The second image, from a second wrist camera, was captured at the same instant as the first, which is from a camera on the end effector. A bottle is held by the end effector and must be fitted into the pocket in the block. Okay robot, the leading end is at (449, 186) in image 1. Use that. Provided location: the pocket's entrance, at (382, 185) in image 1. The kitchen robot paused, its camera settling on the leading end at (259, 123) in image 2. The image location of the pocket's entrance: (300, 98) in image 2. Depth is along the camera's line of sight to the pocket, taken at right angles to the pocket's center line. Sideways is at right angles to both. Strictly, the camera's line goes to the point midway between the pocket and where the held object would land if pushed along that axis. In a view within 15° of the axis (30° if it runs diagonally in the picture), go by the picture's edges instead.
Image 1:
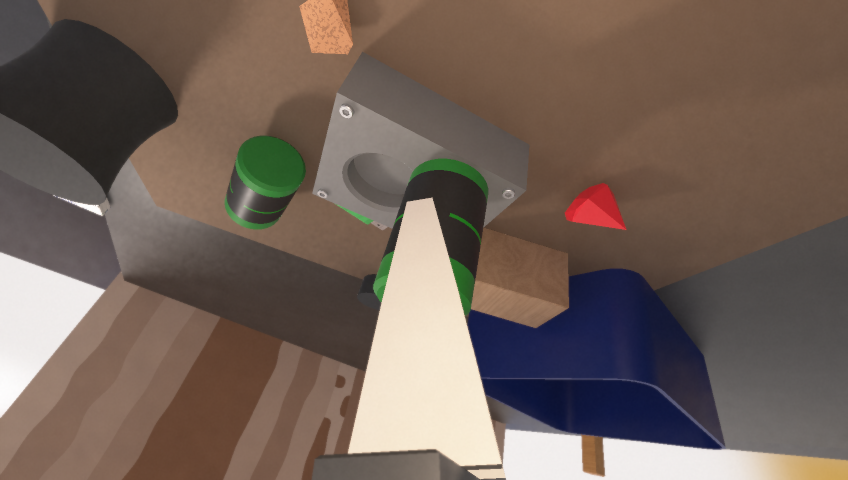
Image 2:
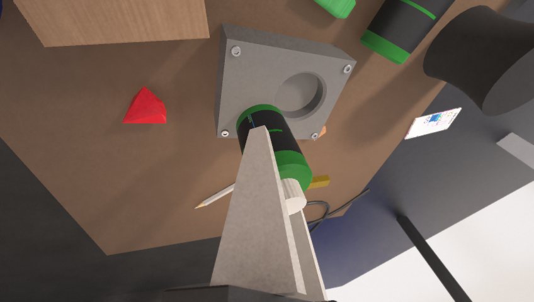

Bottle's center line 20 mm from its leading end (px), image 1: (440, 219)
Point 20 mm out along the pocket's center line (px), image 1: (370, 216)
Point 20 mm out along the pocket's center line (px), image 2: (310, 114)
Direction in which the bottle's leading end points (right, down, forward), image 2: [-0.25, -0.70, 0.67]
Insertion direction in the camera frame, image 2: [-0.25, -0.69, 0.68]
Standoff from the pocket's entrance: 2.2 mm
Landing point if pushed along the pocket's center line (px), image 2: (259, 121)
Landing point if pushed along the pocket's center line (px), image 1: (449, 183)
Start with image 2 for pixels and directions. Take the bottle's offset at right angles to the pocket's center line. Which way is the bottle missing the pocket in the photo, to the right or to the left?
It's missing it to the left.
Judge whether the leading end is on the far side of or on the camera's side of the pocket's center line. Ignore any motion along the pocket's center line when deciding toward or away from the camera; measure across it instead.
Far side
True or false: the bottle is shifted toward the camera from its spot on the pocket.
False
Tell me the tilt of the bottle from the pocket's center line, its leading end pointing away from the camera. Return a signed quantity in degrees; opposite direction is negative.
-0.5
